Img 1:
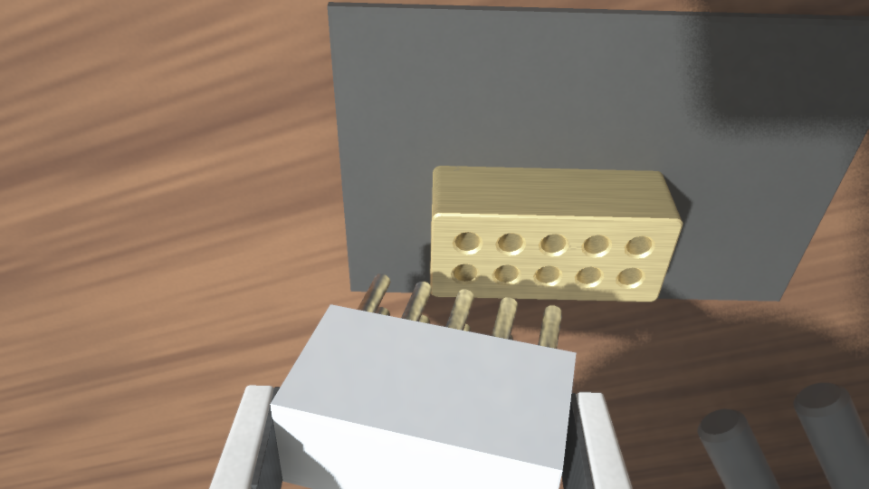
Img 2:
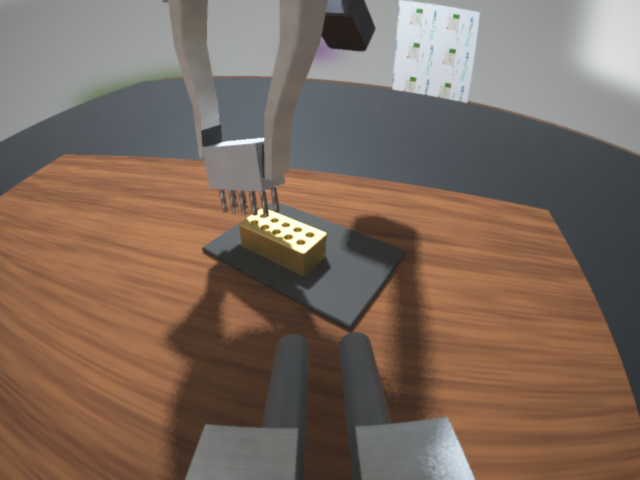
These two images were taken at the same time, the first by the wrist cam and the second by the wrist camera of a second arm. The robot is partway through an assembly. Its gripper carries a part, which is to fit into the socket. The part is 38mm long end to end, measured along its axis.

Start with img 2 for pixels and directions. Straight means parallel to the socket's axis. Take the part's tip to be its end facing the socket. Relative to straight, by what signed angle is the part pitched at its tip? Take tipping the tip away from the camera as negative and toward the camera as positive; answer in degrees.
+15°
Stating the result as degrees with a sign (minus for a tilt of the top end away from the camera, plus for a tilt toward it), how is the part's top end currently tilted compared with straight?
-15°
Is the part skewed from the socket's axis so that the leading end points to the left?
No
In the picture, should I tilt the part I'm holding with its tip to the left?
Yes
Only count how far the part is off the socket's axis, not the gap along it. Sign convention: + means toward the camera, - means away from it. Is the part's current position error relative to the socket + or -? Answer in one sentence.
The error is -.
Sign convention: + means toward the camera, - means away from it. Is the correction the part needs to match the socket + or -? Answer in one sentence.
The correction is +.
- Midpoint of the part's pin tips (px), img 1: (464, 313)
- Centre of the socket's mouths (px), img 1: (550, 261)
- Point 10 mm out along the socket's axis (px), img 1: (557, 299)
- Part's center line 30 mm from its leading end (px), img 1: (422, 435)
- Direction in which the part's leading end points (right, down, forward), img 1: [0.24, -0.54, 0.81]
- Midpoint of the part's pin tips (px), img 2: (250, 211)
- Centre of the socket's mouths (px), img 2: (281, 228)
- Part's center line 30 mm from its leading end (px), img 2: (240, 156)
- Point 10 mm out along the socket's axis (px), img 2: (280, 212)
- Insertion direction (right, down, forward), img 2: [-0.03, 0.81, 0.59]
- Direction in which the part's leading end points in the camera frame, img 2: [0.11, 0.92, 0.38]
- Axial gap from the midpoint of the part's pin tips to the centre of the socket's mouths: 8.0 mm
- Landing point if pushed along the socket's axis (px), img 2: (251, 223)
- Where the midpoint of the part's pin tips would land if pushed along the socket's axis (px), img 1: (463, 282)
